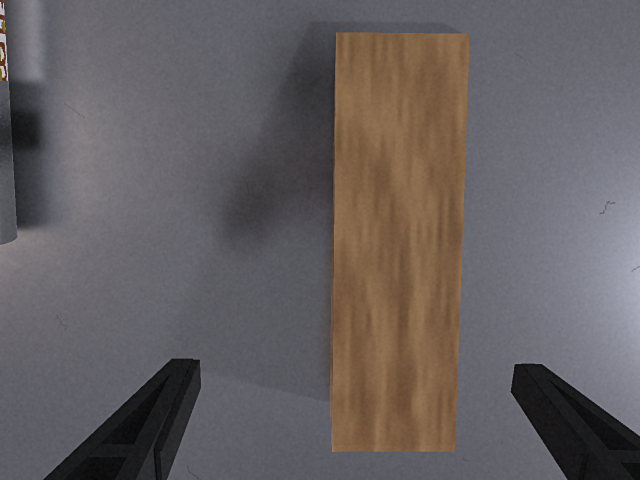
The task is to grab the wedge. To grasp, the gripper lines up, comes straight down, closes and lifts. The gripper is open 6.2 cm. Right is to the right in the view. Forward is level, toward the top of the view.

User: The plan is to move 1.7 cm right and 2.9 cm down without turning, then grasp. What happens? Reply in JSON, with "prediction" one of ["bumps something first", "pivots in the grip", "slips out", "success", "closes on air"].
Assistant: {"prediction": "closes on air"}
